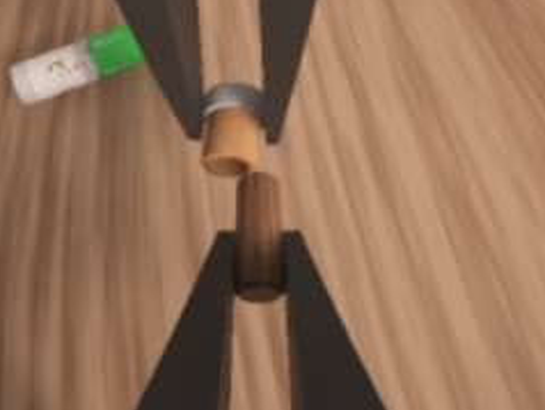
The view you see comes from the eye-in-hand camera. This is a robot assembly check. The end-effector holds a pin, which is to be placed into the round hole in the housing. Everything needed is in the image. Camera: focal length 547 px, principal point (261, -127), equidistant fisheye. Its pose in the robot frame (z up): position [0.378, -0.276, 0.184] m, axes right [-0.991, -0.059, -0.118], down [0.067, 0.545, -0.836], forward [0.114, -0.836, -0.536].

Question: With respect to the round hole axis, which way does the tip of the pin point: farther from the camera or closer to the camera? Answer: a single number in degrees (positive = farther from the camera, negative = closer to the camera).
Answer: 12.4
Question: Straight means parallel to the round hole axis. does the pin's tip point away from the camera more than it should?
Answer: yes
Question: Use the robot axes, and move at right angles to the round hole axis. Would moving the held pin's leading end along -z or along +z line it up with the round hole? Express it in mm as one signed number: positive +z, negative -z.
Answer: -7.2
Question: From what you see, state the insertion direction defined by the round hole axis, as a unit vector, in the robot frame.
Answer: [0.00, -1.00, -0.01]
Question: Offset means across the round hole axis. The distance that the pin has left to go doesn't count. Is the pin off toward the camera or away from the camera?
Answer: toward the camera
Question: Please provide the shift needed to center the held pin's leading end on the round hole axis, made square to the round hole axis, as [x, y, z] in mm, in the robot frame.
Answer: [9.7, 0.1, -7.2]
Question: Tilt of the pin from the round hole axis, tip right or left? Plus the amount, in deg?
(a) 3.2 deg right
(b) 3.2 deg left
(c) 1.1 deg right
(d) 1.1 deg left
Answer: b
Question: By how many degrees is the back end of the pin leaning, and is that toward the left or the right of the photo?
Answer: 3.2°, toward the right.
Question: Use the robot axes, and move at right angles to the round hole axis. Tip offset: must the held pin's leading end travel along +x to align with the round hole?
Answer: yes
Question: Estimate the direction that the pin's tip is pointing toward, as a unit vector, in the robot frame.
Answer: [0.09, -0.97, -0.21]
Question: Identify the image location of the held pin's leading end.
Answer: (258, 181)
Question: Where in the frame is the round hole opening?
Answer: (228, 167)
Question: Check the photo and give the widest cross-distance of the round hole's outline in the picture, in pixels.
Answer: 42
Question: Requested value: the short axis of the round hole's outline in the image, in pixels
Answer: 18
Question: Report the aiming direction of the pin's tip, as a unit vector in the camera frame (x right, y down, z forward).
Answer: [-0.01, -0.35, 0.94]
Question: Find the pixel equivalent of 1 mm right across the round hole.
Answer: 3.6
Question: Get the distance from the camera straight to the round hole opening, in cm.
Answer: 16.0 cm
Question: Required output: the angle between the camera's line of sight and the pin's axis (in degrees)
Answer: 52.6
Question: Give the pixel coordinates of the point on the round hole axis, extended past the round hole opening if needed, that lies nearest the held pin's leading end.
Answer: (226, 192)
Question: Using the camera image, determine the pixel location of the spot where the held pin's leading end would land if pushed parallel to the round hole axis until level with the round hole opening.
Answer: (260, 155)
